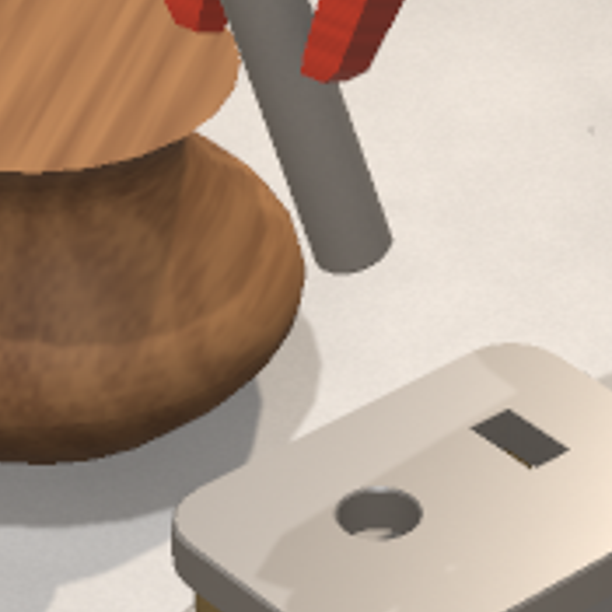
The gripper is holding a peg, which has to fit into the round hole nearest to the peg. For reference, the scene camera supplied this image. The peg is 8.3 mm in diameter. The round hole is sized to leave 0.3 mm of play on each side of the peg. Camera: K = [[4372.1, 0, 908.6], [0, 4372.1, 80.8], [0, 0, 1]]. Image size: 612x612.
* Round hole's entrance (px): [378, 513]
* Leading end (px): [355, 254]
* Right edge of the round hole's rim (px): [419, 513]
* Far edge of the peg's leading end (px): [356, 236]
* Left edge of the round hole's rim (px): [337, 513]
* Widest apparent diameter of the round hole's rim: 83 px
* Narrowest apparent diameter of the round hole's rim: 50 px
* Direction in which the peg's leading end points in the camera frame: [0.23, 0.84, 0.50]
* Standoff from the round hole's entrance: 35 mm
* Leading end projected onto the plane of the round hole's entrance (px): [353, 526]

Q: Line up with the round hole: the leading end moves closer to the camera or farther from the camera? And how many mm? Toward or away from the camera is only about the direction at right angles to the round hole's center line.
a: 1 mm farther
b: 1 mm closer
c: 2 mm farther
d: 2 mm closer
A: c

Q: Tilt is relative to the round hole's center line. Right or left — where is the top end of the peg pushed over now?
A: It is pushed over to the left.
